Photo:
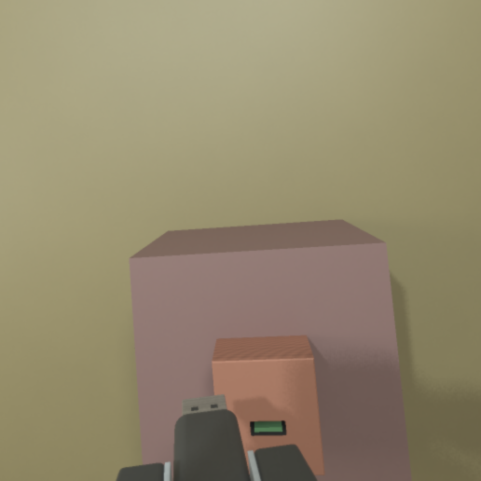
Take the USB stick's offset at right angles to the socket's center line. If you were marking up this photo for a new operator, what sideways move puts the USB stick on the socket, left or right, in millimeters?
Right, 20.2 mm

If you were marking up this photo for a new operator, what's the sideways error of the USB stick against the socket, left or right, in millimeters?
Left, 20.2 mm

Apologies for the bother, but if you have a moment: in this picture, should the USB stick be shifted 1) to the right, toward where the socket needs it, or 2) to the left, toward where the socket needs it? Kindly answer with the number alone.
1

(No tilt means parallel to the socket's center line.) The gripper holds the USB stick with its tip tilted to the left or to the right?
The tip is tilted to the left.

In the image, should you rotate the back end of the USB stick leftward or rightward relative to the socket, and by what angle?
Leftward, 9.4°

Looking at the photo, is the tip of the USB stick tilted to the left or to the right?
To the left.

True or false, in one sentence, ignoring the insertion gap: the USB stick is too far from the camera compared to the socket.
False, it is not too far from the camera.

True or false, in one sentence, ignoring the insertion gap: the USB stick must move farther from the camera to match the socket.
True, it must move farther from the camera.

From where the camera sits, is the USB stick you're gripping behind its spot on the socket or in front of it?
In front
